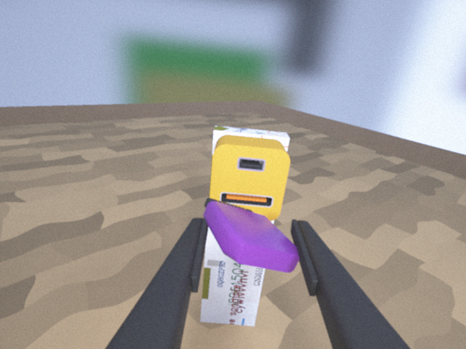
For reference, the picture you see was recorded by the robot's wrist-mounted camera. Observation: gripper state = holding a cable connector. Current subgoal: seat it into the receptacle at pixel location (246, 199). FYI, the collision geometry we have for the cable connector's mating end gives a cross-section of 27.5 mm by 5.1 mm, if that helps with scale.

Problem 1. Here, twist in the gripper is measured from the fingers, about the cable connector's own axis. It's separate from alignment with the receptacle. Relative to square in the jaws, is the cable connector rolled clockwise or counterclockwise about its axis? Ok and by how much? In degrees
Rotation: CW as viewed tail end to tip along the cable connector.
24° clockwise
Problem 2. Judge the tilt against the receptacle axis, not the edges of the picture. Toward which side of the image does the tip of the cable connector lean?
Left
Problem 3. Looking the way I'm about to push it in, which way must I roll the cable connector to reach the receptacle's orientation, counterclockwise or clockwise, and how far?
Counterclockwise, 20°.
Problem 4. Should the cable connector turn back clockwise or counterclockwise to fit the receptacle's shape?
counterclockwise
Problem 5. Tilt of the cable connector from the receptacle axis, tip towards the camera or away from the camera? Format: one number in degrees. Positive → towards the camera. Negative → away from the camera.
-4
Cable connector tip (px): [228, 208]
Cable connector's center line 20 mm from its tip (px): [243, 226]
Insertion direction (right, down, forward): [0.02, -0.40, 0.92]
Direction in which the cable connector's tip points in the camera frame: [-0.35, -0.31, 0.89]
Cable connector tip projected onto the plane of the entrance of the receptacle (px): [229, 200]
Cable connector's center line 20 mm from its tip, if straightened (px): [227, 230]
